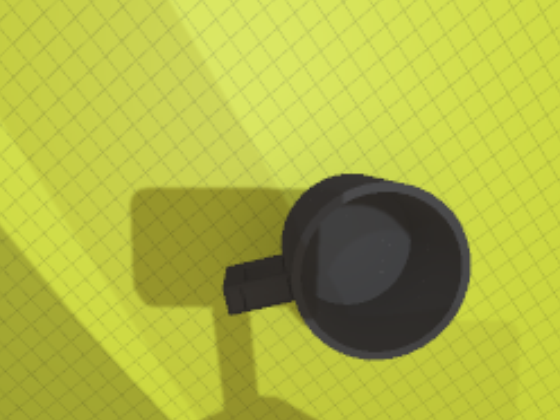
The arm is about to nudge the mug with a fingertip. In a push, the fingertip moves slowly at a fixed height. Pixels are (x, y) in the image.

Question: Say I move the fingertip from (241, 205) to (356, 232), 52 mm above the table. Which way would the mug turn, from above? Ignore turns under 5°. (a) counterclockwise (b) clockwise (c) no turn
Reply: b
